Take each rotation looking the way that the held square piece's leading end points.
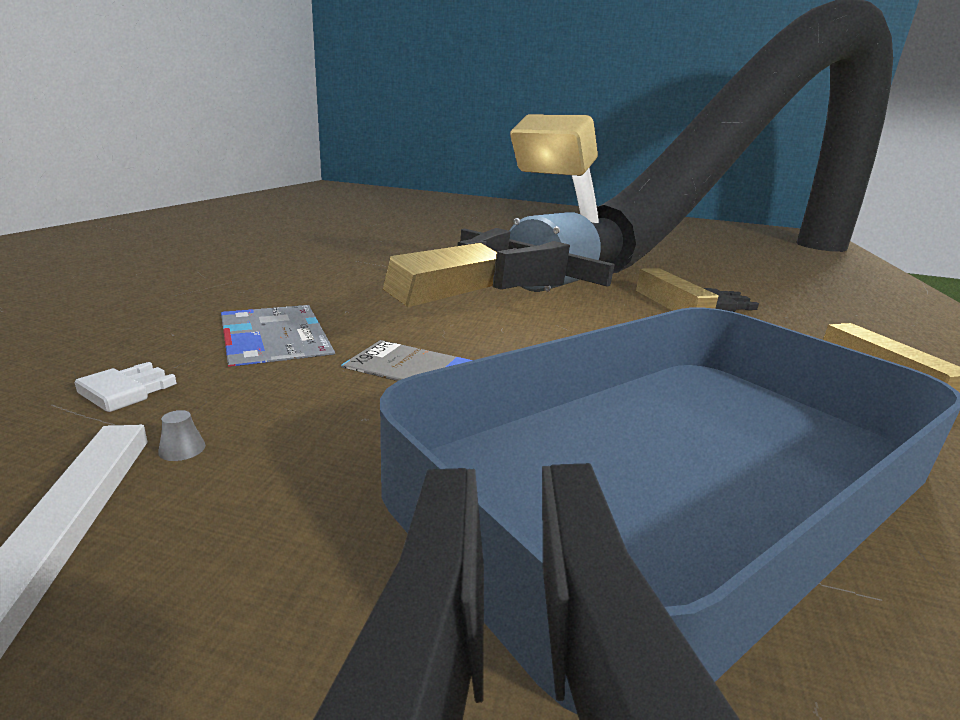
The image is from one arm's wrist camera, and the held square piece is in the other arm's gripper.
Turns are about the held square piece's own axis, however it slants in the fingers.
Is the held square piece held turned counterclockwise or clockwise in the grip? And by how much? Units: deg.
counterclockwise, 15 degrees
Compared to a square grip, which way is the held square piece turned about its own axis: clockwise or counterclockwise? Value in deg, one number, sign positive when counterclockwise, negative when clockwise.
15
